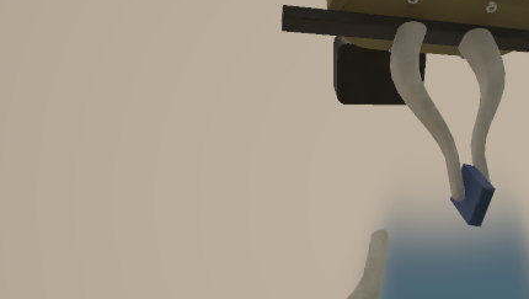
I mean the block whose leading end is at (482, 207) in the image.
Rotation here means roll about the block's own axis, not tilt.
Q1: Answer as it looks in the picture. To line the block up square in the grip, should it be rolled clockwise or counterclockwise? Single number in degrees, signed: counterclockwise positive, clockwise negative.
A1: 11
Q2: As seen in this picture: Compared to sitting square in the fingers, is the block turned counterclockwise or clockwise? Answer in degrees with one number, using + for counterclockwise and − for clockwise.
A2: -11
